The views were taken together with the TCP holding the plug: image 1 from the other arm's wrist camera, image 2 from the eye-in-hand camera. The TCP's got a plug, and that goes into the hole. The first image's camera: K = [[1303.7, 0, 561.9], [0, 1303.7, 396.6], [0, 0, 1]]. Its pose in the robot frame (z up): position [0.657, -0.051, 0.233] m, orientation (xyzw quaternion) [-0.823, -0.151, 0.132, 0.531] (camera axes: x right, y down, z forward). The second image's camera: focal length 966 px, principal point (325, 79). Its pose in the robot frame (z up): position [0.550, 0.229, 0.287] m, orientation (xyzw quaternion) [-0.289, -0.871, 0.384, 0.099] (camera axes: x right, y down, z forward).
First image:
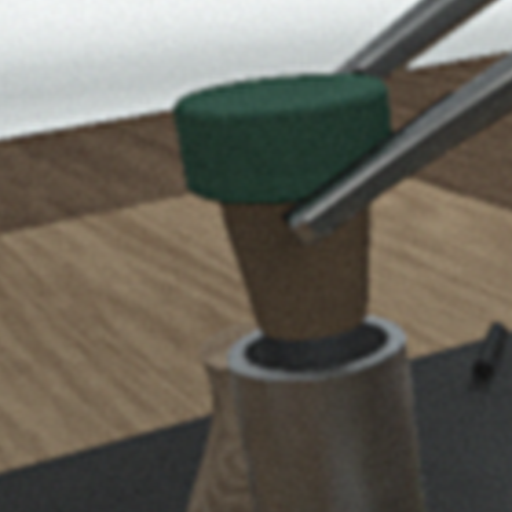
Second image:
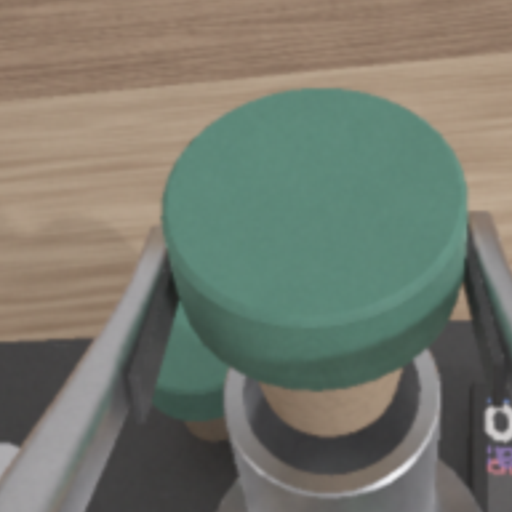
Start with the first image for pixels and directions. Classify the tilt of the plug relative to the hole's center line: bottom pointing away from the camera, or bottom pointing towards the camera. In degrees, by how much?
0°
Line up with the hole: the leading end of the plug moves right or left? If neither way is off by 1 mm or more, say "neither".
neither
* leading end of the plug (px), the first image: (313, 319)
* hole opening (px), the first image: (316, 344)
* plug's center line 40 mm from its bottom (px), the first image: (285, 124)
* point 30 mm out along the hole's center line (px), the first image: (296, 202)
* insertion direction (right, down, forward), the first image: [0.06, 0.91, 0.40]
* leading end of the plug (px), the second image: (329, 371)
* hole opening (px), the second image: (331, 387)
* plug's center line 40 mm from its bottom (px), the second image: (316, 218)
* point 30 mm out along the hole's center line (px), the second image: (322, 284)
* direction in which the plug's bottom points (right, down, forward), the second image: [0.05, 0.73, 0.69]
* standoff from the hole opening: 5 mm
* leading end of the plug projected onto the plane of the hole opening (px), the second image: (331, 387)
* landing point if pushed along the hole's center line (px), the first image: (316, 344)
